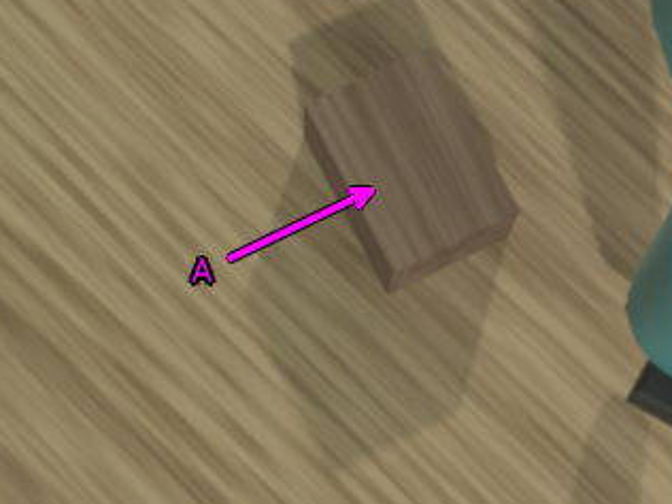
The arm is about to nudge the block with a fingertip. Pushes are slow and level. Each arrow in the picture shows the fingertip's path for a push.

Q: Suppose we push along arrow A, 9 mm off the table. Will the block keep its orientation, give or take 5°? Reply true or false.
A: true
